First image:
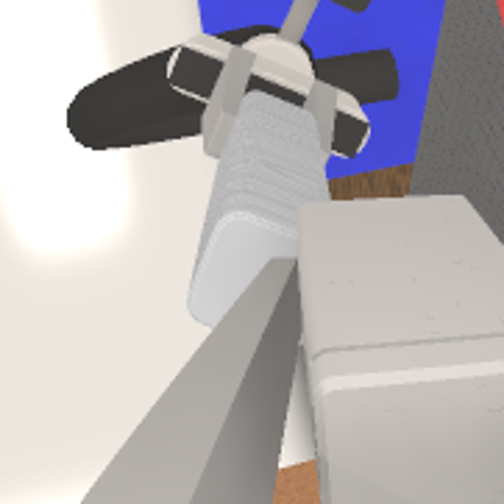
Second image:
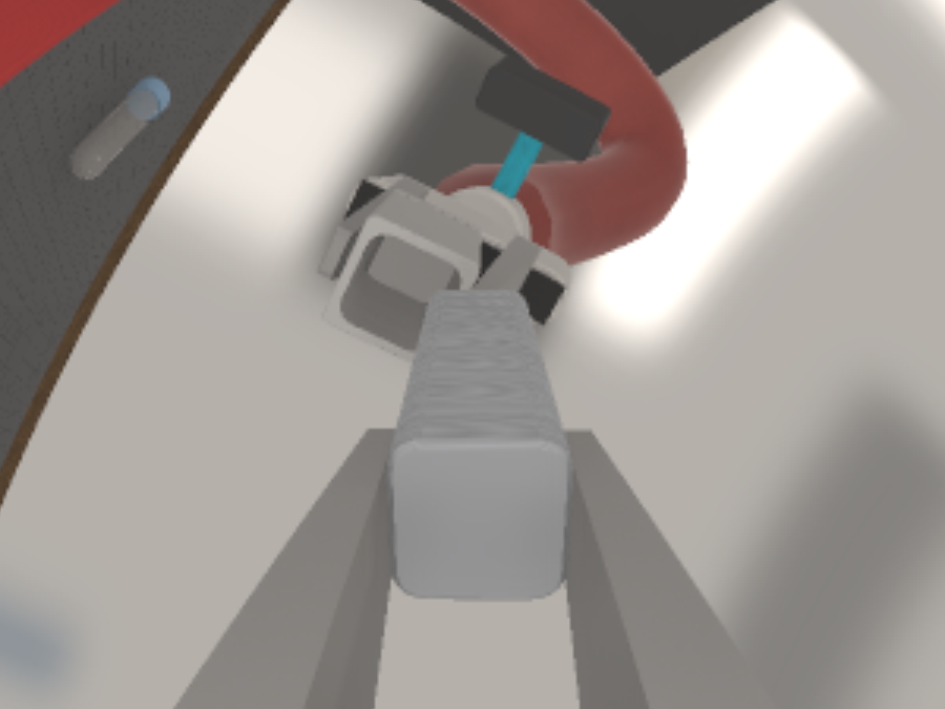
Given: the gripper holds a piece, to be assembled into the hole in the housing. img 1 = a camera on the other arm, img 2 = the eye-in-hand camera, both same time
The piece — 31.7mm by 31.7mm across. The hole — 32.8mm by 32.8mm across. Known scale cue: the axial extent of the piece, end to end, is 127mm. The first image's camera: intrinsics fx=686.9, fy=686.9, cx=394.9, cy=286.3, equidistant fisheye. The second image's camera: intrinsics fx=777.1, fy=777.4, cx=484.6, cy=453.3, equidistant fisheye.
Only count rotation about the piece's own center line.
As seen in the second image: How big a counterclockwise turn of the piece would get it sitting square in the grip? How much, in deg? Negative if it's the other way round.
0
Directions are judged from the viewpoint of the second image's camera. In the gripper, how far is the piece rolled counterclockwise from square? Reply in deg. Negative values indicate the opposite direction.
0
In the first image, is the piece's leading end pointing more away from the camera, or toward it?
Toward
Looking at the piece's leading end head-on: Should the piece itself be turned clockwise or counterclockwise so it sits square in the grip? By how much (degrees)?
0°
